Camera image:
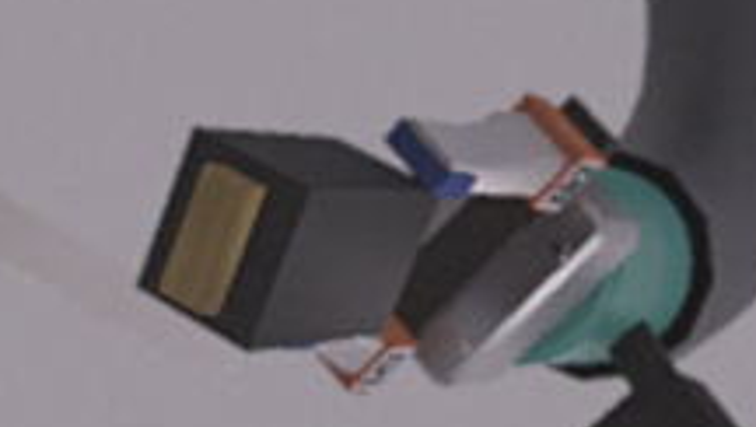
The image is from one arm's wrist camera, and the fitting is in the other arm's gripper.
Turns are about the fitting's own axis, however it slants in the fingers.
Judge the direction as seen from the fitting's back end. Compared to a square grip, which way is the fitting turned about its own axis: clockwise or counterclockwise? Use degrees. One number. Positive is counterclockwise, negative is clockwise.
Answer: -20.8
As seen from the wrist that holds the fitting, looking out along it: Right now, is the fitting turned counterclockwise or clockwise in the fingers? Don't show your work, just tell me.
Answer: clockwise
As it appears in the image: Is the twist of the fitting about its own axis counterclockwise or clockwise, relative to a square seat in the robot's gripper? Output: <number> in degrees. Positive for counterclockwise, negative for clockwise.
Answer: 20.8
